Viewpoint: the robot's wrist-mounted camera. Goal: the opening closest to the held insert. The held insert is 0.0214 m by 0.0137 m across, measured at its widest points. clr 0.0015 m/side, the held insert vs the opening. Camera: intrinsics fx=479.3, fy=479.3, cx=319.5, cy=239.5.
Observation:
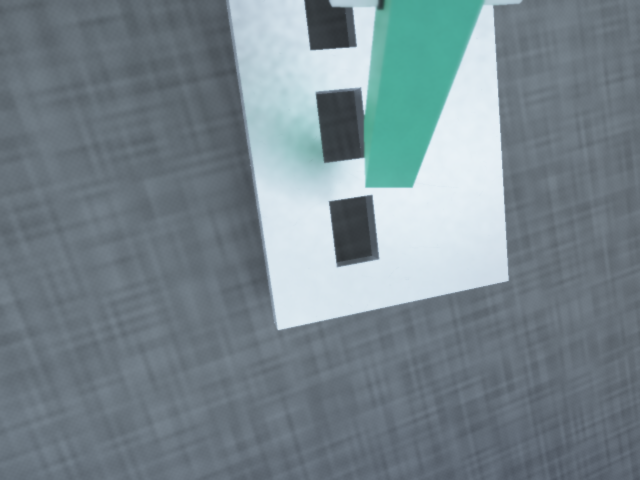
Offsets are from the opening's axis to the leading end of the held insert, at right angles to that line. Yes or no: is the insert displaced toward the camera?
No

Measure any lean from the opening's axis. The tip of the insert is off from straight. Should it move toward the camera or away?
toward

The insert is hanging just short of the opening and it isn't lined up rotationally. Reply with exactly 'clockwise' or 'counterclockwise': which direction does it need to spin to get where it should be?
counterclockwise

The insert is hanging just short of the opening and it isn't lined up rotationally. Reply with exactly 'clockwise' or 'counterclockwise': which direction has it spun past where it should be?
clockwise

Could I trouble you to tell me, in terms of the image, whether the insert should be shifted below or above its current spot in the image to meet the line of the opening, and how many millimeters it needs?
Above, 11 mm

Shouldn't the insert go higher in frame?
Yes

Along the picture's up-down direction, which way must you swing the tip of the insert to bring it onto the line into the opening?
Upward

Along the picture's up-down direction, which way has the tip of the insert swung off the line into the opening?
Downward

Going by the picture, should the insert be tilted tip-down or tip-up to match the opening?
tip-up
